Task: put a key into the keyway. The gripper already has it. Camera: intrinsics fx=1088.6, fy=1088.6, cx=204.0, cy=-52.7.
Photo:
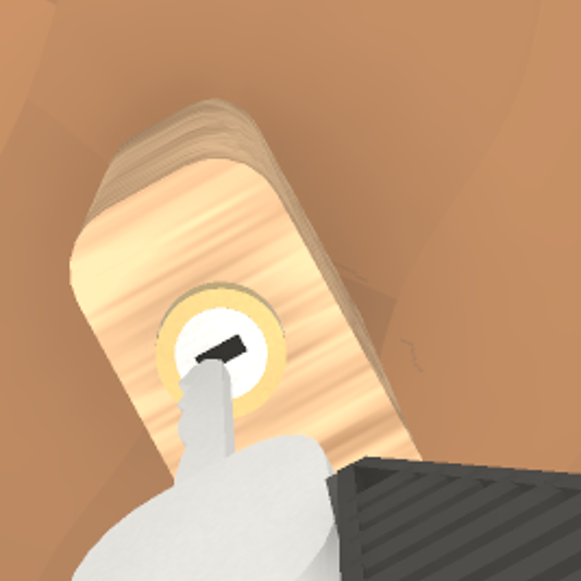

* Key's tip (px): (204, 371)
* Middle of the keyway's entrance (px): (221, 354)
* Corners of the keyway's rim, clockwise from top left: (194, 357), (238, 333), (247, 350), (204, 374)
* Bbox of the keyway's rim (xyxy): [194, 333, 247, 374]
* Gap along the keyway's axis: 0.3 cm
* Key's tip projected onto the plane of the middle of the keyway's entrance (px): (204, 363)
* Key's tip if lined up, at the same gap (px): (221, 361)

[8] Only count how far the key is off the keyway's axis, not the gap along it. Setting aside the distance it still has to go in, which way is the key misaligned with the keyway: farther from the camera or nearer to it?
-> Farther

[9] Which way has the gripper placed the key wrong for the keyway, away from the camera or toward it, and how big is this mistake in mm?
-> Away from the camera, 1 mm.

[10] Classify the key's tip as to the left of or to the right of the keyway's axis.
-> Left

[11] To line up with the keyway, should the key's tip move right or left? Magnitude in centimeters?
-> 0.2 cm right
